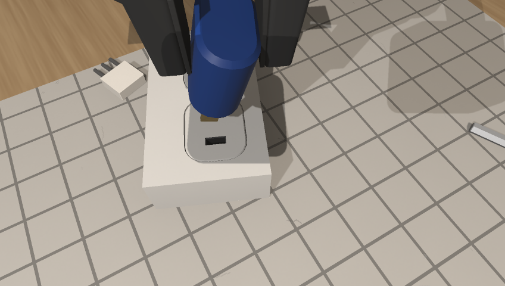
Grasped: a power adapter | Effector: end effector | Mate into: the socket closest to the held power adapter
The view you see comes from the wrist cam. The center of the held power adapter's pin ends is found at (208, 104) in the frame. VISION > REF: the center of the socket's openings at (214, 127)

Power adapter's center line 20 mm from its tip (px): (215, 75)
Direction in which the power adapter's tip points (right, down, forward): [-0.23, 0.38, 0.90]
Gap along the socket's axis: 15.6 mm
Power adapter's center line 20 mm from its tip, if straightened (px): (201, 67)
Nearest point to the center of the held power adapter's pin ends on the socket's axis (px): (210, 104)
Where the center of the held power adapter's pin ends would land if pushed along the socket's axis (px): (212, 128)
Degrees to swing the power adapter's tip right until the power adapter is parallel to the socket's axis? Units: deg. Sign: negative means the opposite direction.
11
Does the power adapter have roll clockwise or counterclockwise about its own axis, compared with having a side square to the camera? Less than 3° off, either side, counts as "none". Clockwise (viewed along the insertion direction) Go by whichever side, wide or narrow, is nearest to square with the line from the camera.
Counterclockwise
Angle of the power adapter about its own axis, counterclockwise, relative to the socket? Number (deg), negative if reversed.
0
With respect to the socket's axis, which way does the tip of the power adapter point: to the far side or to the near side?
Far side
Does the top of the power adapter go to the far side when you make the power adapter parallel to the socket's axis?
Yes
